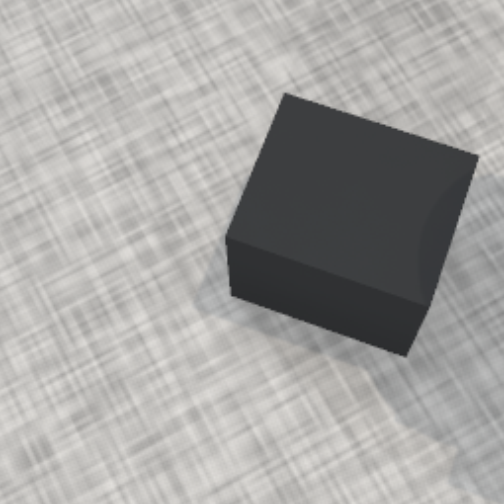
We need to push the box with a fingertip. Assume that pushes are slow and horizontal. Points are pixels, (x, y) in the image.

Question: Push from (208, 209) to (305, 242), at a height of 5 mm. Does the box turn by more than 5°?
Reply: No.
